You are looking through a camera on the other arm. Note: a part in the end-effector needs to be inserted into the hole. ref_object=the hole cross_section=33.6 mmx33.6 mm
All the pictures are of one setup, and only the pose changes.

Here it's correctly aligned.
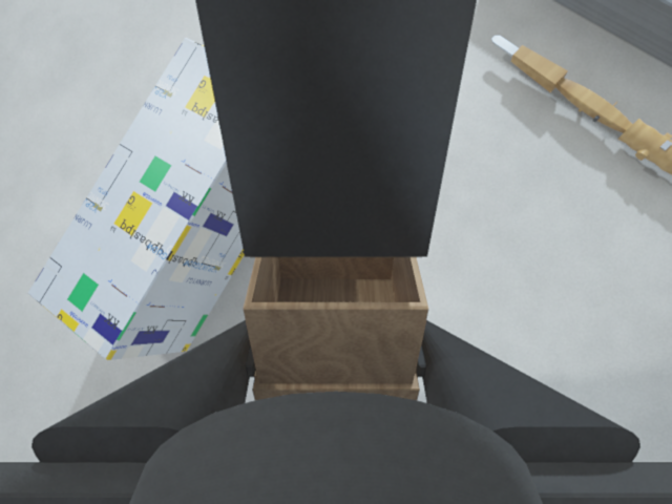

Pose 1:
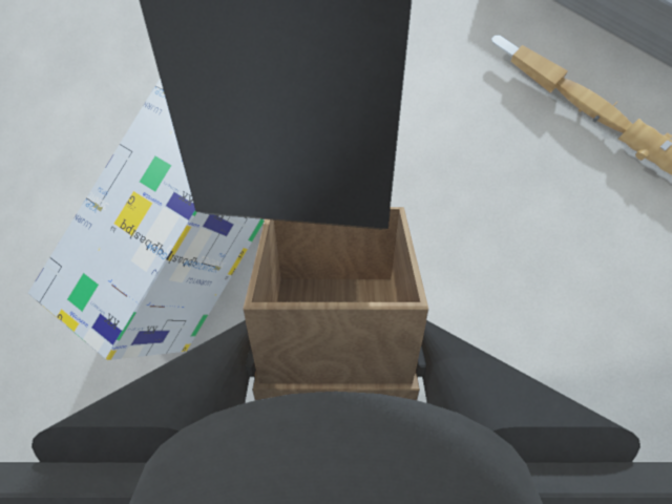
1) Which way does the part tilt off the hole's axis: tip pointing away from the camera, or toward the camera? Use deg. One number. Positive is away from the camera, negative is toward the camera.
0.0
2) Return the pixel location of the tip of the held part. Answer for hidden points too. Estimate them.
(309, 178)
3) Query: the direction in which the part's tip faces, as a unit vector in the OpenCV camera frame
[0.00, 0.77, 0.63]
